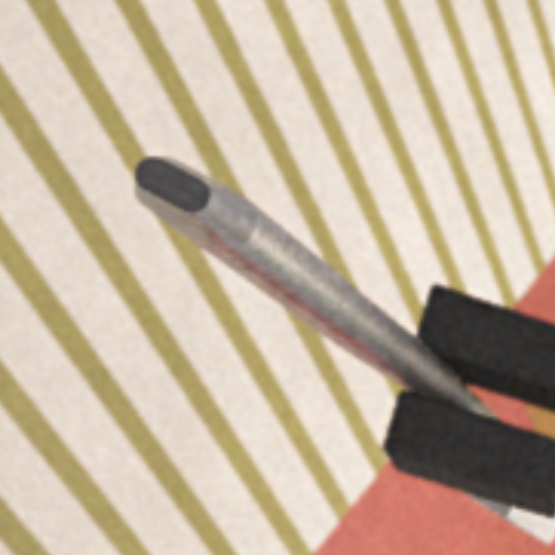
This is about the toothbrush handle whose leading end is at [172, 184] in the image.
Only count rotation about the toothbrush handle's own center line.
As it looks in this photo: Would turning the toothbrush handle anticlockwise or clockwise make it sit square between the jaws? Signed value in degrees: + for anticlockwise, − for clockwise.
14
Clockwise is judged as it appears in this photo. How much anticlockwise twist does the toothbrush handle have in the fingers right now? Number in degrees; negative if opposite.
-14
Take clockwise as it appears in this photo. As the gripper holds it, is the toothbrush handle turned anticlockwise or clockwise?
Clockwise
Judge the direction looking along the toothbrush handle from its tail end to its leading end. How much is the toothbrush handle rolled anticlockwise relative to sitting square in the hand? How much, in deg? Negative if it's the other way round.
14
